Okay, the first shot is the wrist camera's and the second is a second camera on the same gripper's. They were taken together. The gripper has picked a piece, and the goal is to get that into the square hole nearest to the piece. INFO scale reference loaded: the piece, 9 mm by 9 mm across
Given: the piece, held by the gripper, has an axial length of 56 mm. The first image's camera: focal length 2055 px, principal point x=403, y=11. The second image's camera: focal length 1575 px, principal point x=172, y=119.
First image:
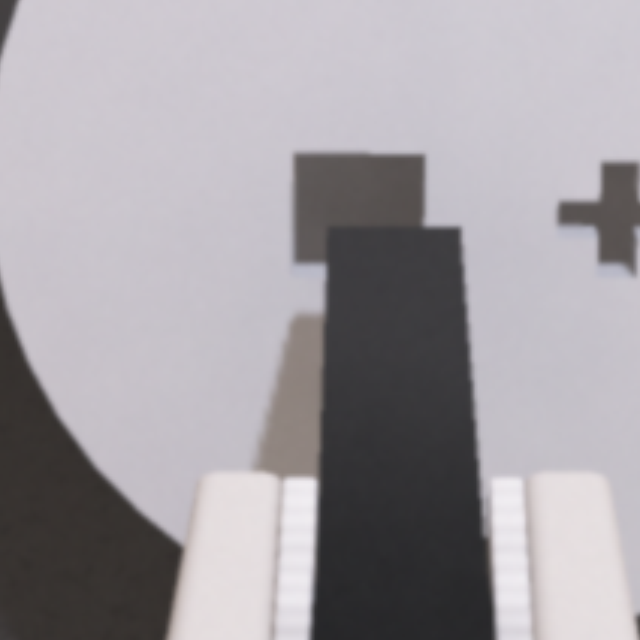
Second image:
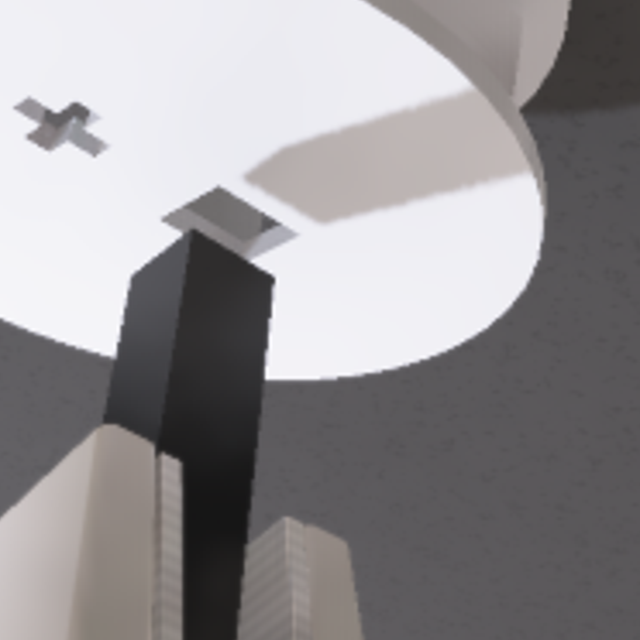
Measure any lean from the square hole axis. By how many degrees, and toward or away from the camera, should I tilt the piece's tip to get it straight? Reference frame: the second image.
10 degrees, toward the camera.
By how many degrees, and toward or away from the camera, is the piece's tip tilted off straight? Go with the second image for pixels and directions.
10 degrees, away from the camera.
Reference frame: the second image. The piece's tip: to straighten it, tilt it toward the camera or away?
Toward, by 10°.
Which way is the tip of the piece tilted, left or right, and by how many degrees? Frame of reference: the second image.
Left, 5 degrees
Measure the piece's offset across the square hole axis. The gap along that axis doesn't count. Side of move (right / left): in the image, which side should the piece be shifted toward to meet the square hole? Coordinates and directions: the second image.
Right
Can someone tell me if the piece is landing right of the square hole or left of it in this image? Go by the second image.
It's landing left of it.
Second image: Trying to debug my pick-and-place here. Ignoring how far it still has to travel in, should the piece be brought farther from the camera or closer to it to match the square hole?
Farther
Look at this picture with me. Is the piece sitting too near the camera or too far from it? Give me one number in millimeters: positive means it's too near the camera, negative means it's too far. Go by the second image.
+3.1 mm
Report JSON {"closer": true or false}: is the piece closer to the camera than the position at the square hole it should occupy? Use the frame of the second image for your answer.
{"closer": true}
